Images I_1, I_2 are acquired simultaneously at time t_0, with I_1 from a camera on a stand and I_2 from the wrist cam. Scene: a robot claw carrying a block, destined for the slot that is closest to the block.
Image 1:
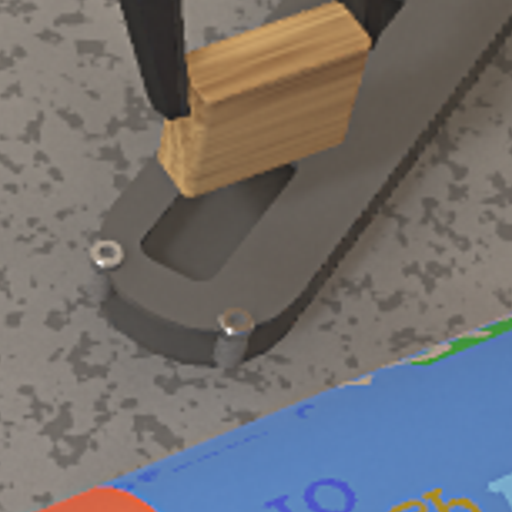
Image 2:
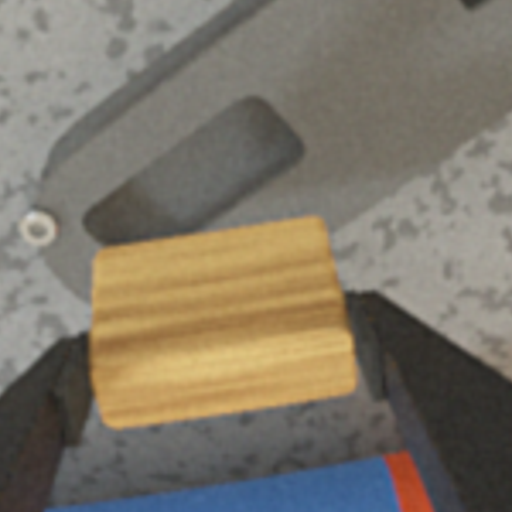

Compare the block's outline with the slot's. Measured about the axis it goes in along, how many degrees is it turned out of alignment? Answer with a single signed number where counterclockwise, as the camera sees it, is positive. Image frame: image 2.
-30 degrees

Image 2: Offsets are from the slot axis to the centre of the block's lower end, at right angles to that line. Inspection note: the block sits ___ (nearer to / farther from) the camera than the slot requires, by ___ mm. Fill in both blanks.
Farther from, 2 mm

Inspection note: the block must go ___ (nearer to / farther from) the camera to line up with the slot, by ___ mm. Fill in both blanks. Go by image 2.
Nearer to, 2 mm

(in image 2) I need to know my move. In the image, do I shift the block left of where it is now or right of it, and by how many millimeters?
Left of it, 2 mm

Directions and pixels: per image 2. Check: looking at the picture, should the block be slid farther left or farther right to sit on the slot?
Farther left

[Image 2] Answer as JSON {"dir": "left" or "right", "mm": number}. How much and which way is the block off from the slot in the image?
{"dir": "right", "mm": 2}
